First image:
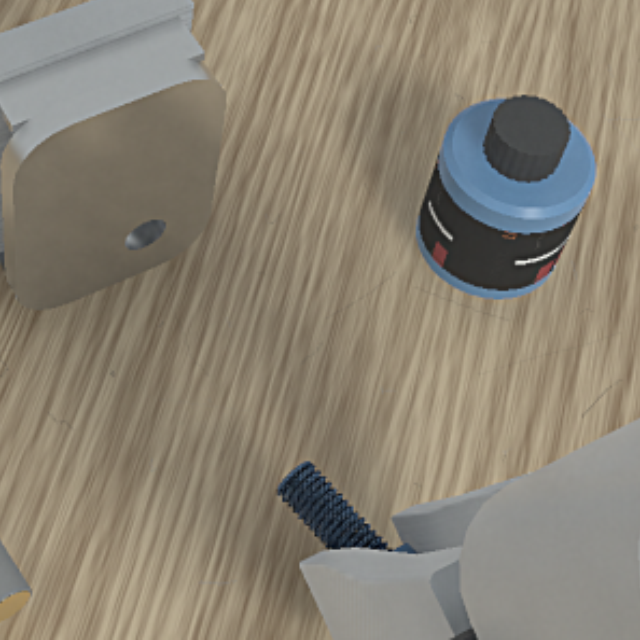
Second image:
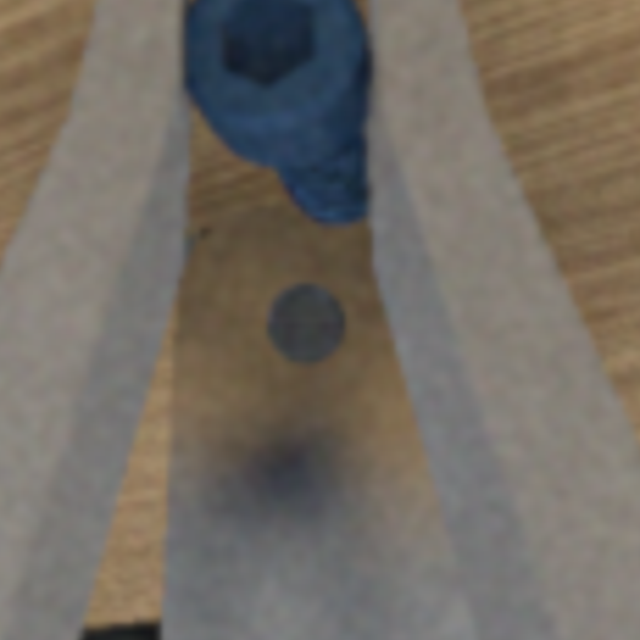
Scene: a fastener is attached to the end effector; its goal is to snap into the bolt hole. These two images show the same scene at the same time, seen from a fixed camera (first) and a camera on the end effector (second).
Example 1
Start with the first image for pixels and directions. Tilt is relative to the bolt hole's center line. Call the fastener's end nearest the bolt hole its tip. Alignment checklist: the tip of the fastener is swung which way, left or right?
left
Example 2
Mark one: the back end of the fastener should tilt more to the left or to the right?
left
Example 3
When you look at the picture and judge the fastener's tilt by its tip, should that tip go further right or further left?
The tip should go further right.
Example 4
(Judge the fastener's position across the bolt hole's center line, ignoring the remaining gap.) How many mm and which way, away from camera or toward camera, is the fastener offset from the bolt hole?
5.1 mm toward the camera.
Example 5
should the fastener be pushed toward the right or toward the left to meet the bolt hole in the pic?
toward the right
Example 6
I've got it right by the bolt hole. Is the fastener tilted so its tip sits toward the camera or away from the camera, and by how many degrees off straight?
Tip toward the camera, 4.0°
